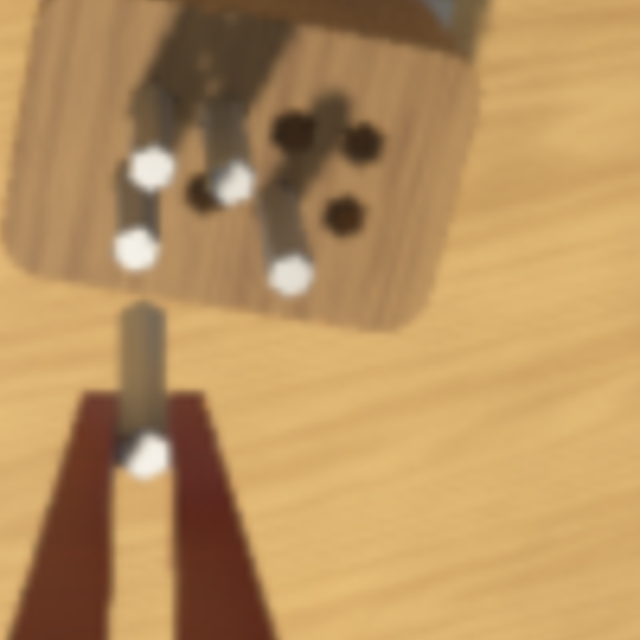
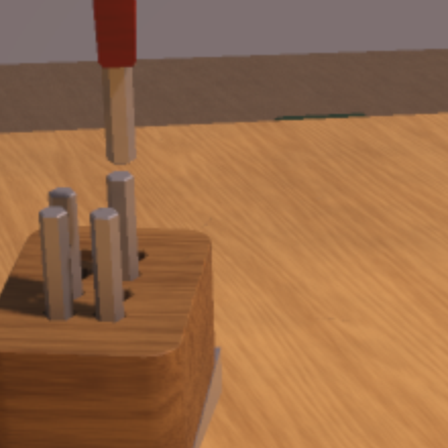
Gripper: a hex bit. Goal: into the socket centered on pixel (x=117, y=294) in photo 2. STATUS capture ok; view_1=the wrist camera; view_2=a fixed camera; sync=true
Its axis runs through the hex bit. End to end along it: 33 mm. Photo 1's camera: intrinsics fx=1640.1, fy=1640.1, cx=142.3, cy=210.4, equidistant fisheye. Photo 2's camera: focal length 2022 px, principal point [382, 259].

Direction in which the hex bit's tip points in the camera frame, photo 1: [0.00, -0.37, 0.93]
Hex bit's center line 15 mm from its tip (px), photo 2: [118, 95]
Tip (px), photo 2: [121, 160]
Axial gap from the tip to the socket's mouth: 37.1 mm
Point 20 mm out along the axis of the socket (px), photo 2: [113, 214]
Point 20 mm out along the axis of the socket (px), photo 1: [212, 247]
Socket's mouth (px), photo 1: [207, 192]
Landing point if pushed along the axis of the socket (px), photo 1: [142, 209]
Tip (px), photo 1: [142, 320]
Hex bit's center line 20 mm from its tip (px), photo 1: [142, 397]
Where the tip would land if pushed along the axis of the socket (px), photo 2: [129, 312]
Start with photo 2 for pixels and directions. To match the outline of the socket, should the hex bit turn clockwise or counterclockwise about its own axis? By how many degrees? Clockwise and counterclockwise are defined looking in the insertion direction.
Can't tell exactly from this view: probably between 20.0 deg clockwise and 13.0 deg counterclockwise. I'd look again from closer, or from another side.
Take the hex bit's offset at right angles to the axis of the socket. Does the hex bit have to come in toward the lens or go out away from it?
out
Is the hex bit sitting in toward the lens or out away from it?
in
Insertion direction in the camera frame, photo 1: [0.00, -0.37, 0.93]
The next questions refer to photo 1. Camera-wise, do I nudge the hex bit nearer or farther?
nearer
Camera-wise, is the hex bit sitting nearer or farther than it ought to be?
farther
